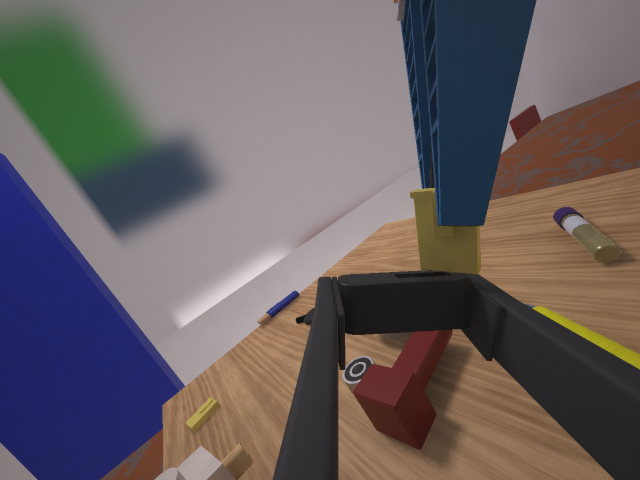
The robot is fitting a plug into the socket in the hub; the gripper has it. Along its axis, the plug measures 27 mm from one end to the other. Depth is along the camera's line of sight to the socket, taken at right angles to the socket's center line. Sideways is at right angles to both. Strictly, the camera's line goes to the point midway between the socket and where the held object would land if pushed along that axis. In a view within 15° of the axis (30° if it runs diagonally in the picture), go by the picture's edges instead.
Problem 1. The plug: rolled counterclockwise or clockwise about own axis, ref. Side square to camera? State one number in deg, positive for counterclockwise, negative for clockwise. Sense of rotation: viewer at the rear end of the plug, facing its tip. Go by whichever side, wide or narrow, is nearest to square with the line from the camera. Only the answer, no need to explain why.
-15.6
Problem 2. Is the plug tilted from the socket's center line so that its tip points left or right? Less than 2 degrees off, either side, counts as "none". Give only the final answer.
Right
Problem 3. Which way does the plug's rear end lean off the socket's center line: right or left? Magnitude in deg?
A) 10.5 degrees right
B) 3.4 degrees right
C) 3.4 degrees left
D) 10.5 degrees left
C
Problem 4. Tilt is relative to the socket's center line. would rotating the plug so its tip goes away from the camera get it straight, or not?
no
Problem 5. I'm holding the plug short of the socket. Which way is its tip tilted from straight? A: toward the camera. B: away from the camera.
B
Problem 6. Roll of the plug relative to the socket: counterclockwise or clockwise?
Clockwise
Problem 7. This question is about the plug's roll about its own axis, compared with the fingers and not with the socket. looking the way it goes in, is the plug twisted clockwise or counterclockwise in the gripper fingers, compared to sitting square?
clockwise
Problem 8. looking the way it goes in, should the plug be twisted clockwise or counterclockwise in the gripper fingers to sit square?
counterclockwise
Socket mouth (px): [422, 274]
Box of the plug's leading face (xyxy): [419, 264, 481, 275]
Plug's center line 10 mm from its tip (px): [447, 240]
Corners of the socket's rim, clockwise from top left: [392, 274], [444, 271], [453, 275], [398, 278]
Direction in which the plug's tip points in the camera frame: [0.17, 0.95, 0.25]
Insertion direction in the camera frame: [0.05, 1.00, 0.09]
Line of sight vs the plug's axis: 67.3 degrees
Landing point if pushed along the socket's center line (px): [449, 275]
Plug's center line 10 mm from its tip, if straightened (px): [449, 239]
